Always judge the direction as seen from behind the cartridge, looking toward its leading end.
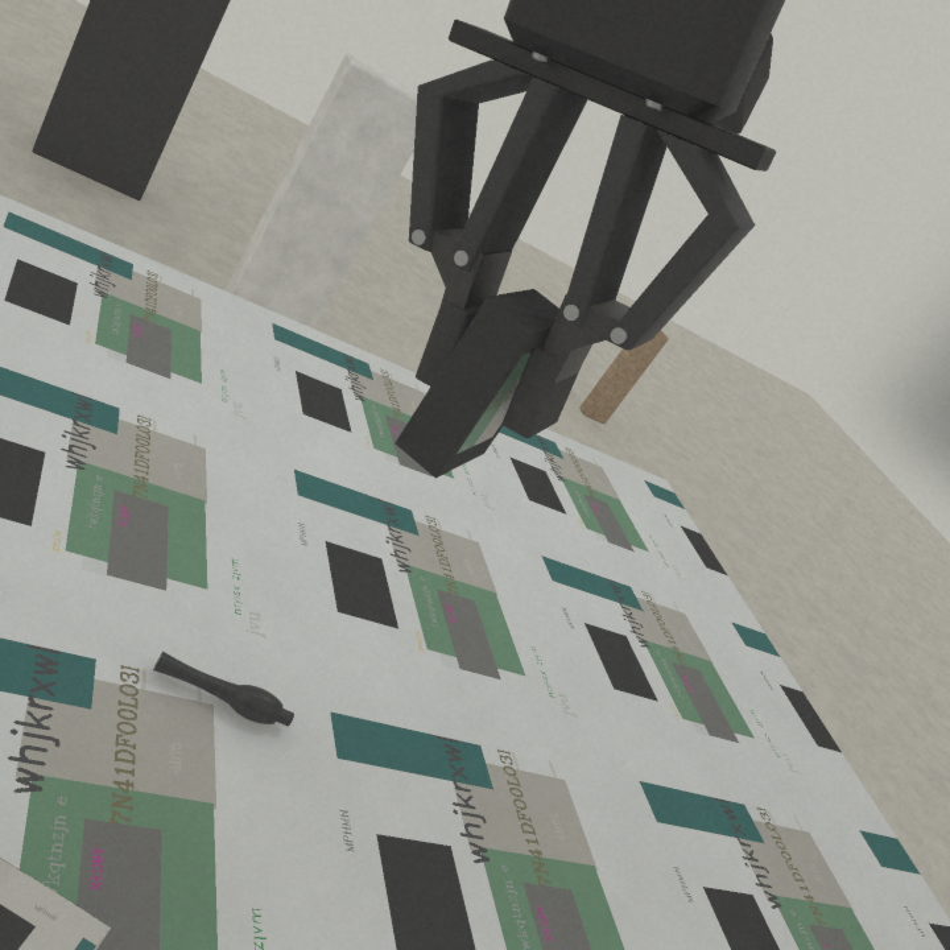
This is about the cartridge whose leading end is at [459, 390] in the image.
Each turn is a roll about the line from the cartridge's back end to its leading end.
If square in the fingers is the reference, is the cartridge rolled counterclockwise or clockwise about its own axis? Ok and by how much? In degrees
counterclockwise, 11 degrees
